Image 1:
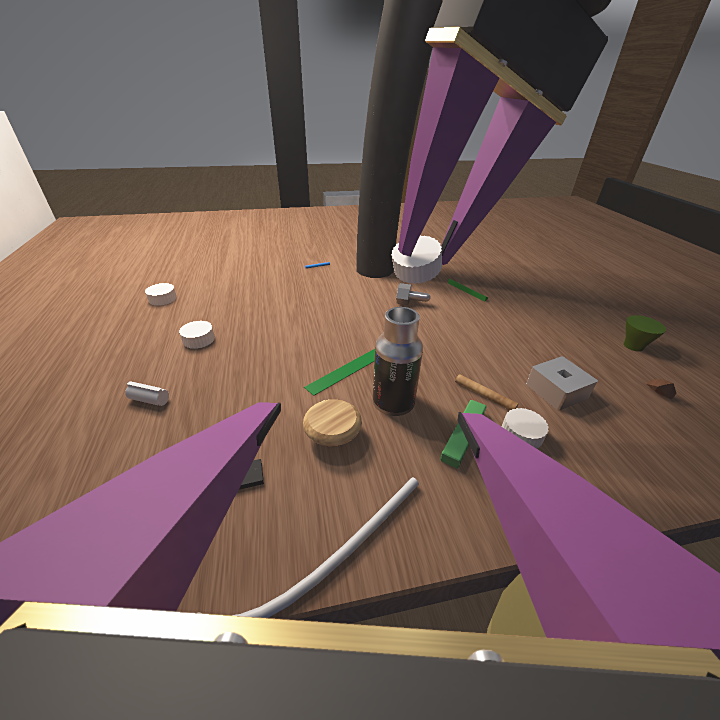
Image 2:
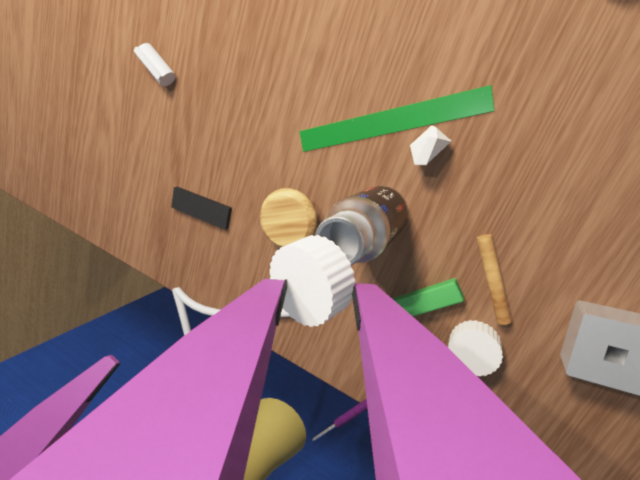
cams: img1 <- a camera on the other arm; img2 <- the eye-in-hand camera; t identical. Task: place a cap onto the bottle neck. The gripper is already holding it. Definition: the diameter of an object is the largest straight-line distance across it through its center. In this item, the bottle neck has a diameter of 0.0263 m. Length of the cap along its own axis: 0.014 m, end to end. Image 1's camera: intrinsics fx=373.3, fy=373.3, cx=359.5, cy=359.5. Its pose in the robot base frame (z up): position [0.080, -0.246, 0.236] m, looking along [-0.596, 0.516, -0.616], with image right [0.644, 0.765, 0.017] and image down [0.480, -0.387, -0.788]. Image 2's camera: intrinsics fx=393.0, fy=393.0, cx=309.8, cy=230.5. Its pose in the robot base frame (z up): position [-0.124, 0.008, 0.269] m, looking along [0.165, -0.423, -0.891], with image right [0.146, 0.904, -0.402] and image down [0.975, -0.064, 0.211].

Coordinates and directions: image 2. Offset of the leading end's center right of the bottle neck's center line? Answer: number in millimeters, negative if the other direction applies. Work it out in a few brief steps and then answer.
Leading end at (322, 274), bottle neck at (338, 242)
Gap along the axis ≈ 38.1 mm
Pushed straight on, it lands at (351, 250)
Its miss has a component of 13.4 px right
Scale that way ≈ 1.92 px/mm
Offset = 13.4 / 1.92 = 7.0 mm
Answer: 7.0

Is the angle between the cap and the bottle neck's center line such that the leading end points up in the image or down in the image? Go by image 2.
up

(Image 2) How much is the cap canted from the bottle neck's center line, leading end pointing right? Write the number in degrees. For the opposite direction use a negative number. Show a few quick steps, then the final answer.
Leading end at (322, 274)
10 mm back along its center line: (306, 282)
If it were straight, that would be at (312, 282)
The difference has a component of 7.4 px left
At about 2.38 px/mm, that's 7.4 / 2.38 = 3.1 mm
Its tail end leans asin(3.1 / 10) = 18° that way, so its leading end points right
Answer: 18

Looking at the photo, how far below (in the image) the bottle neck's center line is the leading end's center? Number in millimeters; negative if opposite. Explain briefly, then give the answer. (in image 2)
Leading end at (322, 274), bottle neck at (338, 242)
Gap along the axis ≈ 38.1 mm
Pushed straight on, it lands at (351, 250)
Its miss has a component of 6.2 px down in the image
Scale that way ≈ 1.94 px/mm
Offset = 6.2 / 1.94 = 3.2 mm
Answer: 3.2
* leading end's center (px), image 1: (417, 267)
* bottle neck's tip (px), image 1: (402, 315)
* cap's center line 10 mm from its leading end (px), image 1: (416, 255)
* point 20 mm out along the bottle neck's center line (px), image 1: (404, 291)
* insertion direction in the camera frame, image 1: [-0.02, 0.79, 0.62]
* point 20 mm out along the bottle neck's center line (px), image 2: (323, 253)
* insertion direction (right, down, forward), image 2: [0.40, -0.21, 0.89]
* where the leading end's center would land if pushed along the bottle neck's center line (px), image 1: (412, 314)
